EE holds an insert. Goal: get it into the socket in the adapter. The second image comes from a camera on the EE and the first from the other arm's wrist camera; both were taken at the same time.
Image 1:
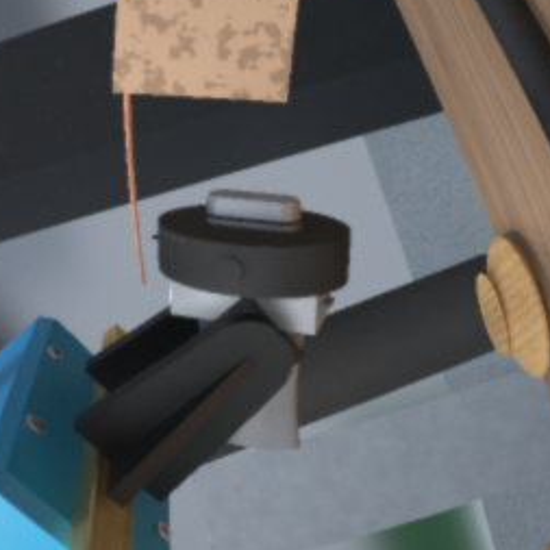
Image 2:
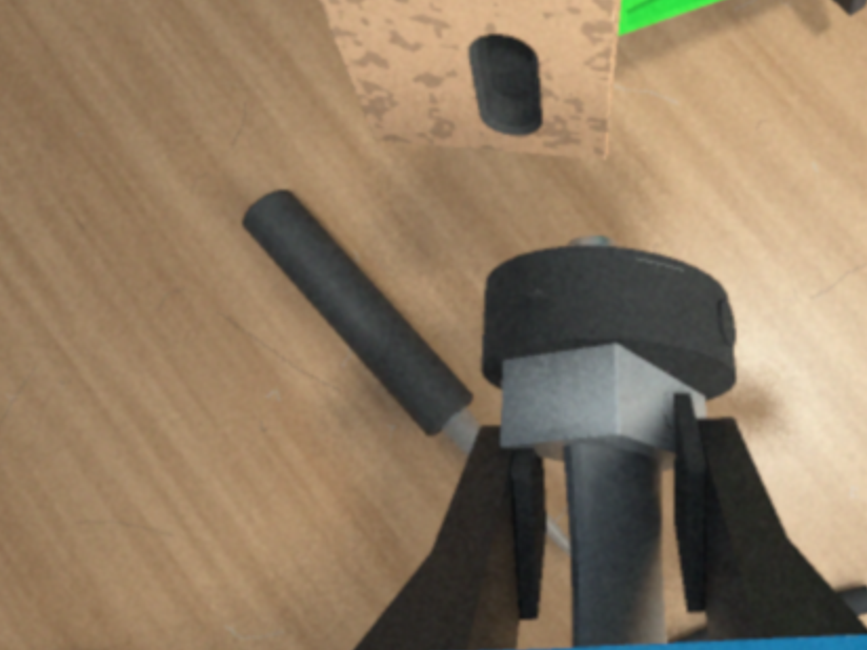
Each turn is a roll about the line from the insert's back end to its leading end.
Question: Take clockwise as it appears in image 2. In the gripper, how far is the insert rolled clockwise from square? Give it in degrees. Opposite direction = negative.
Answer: -24

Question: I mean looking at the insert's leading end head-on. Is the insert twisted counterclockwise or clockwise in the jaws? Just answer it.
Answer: Clockwise
